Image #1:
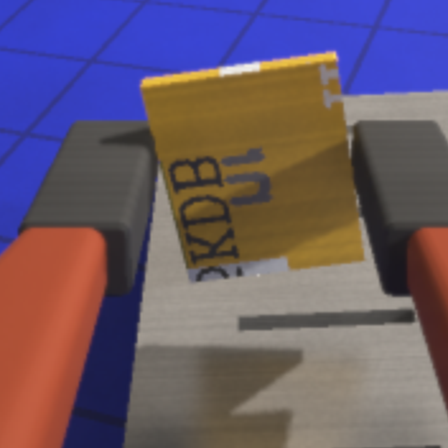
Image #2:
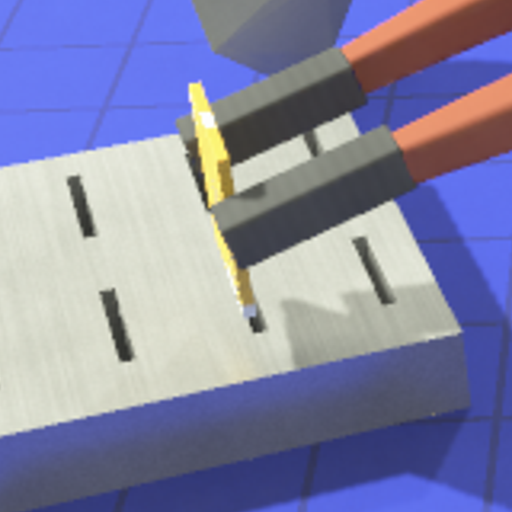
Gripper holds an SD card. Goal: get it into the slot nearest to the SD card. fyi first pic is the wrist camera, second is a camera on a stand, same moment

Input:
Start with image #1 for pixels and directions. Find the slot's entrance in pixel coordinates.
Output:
[326, 319]

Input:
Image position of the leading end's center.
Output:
[276, 267]

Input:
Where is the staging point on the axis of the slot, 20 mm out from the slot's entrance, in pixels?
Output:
[322, 206]

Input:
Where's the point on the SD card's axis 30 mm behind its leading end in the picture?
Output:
[240, 83]

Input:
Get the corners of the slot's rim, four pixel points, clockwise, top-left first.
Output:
[237, 316], [413, 308], [416, 323], [237, 331]

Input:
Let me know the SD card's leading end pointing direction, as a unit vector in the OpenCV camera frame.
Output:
[0.16, 0.86, 0.49]

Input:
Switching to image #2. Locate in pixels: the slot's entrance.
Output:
[247, 296]

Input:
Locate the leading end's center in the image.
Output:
[236, 277]

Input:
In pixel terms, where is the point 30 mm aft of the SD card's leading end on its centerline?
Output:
[209, 130]

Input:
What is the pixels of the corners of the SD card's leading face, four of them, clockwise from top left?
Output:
[216, 239], [228, 237], [256, 316], [244, 319]

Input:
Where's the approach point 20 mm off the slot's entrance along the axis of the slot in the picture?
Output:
[229, 197]

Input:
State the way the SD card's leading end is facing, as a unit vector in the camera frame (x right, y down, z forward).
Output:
[-0.02, 0.76, 0.65]

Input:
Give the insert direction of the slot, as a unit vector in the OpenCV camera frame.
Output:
[0.02, 0.82, 0.58]

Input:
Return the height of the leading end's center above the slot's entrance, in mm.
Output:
8 mm

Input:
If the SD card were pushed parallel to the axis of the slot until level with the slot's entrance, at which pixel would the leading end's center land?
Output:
[243, 317]

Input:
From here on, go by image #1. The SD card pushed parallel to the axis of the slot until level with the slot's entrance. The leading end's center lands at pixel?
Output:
[279, 311]

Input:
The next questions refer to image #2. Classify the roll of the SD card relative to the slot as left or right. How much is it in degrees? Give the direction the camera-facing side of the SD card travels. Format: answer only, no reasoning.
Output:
0°

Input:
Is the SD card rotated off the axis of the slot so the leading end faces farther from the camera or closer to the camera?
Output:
farther

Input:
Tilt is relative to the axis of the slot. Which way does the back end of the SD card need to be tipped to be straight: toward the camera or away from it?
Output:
The back end needs to be tipped away from the camera.

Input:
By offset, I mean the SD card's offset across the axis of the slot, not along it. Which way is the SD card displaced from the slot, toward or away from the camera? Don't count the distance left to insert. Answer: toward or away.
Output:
toward

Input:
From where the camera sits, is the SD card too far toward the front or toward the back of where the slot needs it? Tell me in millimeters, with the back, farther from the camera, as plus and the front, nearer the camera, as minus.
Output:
-7 mm

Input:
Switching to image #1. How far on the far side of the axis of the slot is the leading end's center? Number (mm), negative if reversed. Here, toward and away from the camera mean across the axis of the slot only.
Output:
2

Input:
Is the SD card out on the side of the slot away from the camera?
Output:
Yes
